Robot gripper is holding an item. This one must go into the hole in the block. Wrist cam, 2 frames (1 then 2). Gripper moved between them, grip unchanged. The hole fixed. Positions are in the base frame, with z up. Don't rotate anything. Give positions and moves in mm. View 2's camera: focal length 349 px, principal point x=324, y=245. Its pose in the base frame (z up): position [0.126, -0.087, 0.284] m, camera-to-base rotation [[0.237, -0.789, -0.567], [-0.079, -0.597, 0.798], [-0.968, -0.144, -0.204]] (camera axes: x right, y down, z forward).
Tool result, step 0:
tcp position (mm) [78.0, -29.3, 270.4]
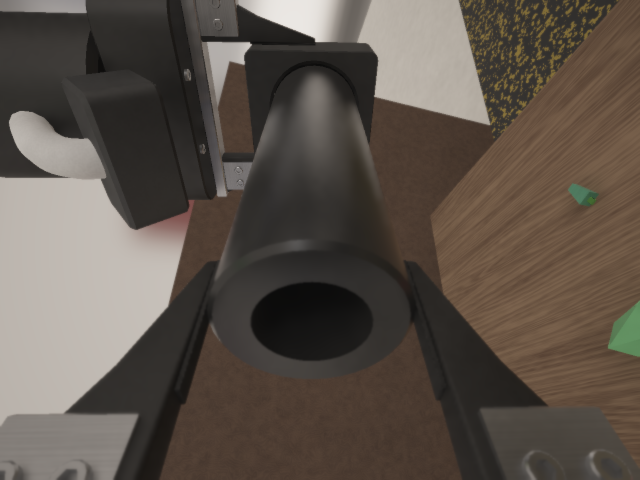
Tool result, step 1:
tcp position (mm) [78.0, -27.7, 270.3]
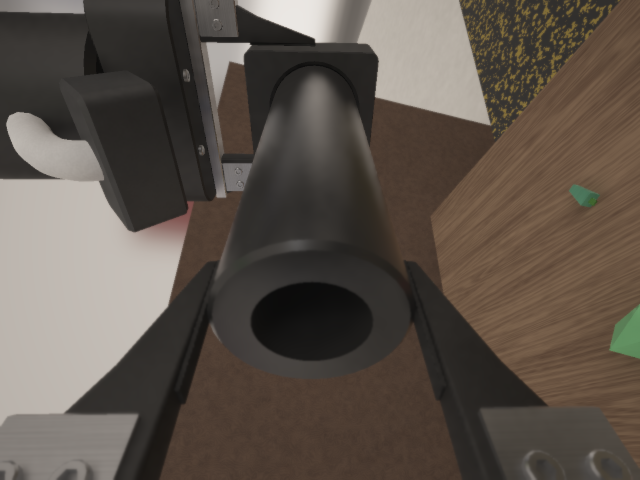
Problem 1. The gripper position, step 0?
[78.0, -29.3, 270.4]
